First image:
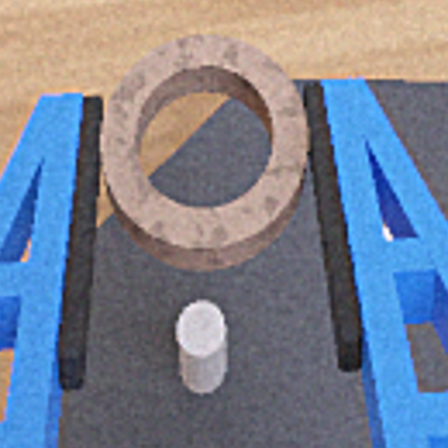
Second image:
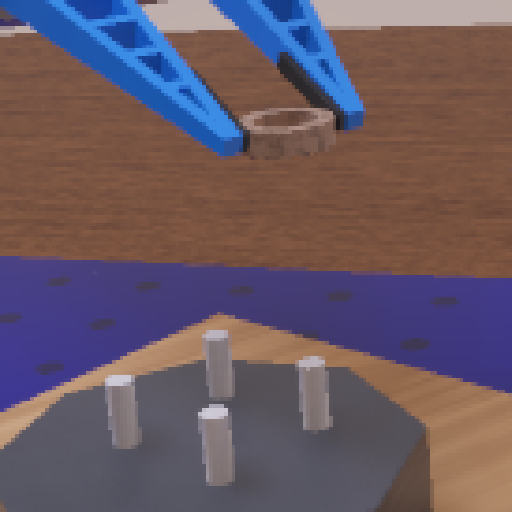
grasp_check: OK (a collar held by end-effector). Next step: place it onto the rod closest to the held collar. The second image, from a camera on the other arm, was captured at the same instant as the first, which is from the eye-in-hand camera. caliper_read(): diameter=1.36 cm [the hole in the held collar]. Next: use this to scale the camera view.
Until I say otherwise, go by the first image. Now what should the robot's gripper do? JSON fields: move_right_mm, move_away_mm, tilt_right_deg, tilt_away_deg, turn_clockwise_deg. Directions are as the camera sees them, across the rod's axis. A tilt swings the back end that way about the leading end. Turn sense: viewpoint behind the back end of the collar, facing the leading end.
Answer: {"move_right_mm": -1.2, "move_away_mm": 0.1, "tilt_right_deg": 0, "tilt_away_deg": 0, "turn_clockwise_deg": 0}
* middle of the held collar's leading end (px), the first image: [205, 159]
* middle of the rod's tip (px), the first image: [201, 328]
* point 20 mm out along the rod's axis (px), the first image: [198, 270]
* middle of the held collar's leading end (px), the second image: [287, 145]
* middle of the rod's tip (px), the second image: [311, 362]
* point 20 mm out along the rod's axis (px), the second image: [303, 277]
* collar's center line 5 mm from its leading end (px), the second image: [285, 122]
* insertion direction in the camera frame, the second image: [0.09, 0.94, 0.32]
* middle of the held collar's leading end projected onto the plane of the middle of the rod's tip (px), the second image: [306, 363]
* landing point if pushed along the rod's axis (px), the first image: [210, 328]
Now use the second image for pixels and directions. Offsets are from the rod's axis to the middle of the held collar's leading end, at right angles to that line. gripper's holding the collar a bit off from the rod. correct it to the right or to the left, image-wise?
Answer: to the right
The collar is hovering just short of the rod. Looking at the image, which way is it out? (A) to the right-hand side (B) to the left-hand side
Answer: B
